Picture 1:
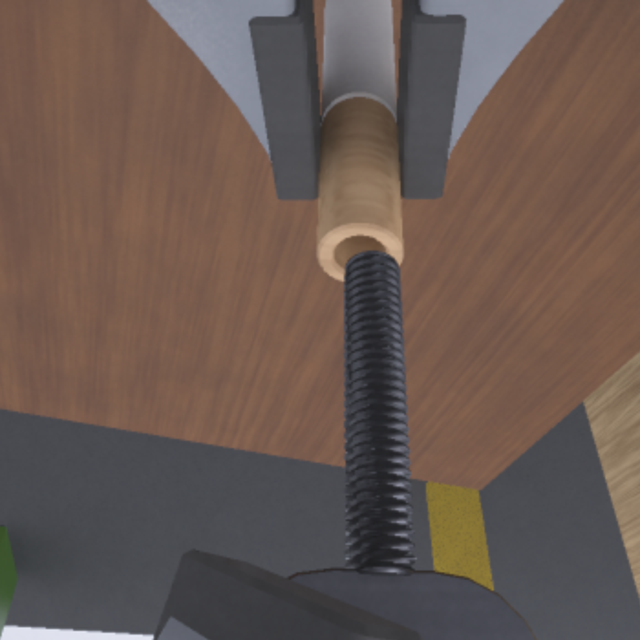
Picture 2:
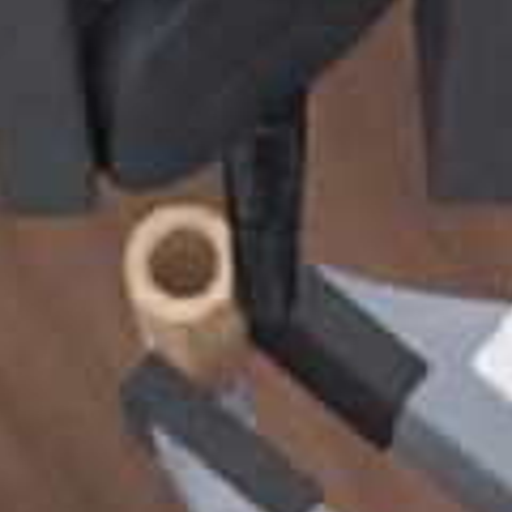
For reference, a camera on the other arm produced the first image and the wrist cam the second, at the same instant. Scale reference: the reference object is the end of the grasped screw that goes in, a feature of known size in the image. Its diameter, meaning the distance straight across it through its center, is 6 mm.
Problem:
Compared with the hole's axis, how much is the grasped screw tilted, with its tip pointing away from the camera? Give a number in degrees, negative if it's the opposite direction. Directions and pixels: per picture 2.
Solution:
1

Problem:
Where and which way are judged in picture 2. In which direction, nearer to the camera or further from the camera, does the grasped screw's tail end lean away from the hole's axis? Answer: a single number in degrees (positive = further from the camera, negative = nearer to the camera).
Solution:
-1

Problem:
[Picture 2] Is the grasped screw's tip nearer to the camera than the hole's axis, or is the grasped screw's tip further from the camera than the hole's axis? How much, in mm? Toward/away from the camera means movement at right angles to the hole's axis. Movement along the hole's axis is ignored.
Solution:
Nearer, 9.1 mm

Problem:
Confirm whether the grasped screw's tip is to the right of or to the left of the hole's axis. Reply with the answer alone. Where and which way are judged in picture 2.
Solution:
Right

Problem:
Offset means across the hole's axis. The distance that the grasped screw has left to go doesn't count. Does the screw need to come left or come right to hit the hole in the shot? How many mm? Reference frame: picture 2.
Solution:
Left, 7.1 mm
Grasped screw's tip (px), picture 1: (371, 269)
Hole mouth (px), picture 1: (360, 257)
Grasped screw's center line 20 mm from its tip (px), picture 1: (376, 440)
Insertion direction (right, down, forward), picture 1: [-0.01, -0.90, 0.43]
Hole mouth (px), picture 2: (183, 261)
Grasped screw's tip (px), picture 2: (265, 294)
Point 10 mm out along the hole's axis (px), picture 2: (175, 211)
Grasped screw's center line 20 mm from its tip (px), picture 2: (263, 182)
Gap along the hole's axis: 12.0 mm
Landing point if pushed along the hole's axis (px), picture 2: (267, 346)
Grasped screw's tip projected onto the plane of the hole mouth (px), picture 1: (370, 186)
